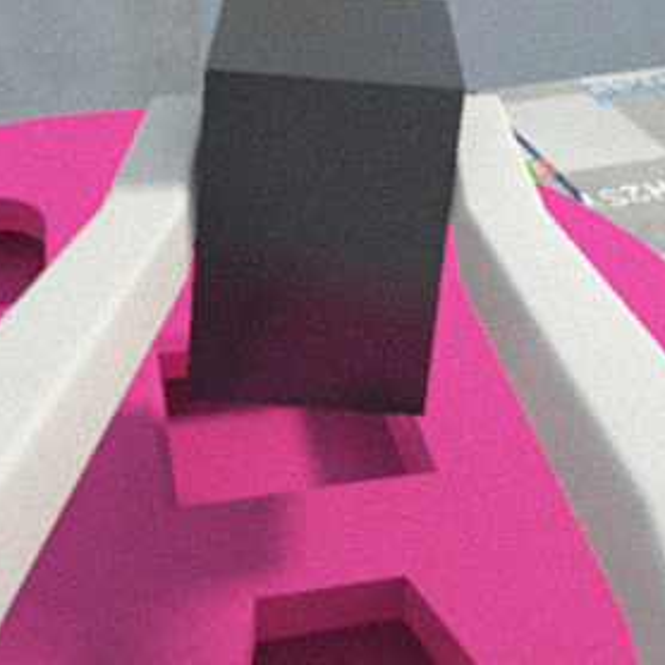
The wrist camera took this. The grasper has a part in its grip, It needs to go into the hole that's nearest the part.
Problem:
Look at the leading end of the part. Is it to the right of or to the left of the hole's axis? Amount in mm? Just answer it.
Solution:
Right, 3.8 mm
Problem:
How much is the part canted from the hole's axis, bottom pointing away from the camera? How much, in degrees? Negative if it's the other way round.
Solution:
-1
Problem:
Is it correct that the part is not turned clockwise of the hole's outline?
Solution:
No
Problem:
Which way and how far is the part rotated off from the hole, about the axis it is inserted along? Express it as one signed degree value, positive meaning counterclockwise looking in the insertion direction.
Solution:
-13°
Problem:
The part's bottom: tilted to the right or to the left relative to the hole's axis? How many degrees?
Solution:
Left, 3°
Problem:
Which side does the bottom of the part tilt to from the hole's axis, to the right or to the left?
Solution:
Left
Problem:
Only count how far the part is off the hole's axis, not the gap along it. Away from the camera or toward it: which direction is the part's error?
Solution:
Toward the camera.
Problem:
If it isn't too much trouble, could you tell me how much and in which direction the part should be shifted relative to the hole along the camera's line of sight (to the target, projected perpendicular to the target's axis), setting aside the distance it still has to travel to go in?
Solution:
12.9 mm away from the camera
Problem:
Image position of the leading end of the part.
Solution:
(308, 336)
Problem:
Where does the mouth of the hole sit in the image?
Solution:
(280, 399)
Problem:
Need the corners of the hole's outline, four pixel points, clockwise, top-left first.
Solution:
(156, 343), (364, 321), (421, 463), (178, 496)
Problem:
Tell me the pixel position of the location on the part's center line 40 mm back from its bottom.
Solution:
(332, 73)
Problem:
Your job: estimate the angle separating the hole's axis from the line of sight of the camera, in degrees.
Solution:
52°
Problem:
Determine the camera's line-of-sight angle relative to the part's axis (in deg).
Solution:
55°
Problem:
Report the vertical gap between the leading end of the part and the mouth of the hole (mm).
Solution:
20.8 mm
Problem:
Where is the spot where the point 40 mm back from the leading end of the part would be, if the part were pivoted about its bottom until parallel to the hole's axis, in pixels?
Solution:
(316, 74)
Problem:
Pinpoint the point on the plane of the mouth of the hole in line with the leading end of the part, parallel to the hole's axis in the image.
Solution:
(304, 458)
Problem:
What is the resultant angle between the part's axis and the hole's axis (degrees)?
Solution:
3°
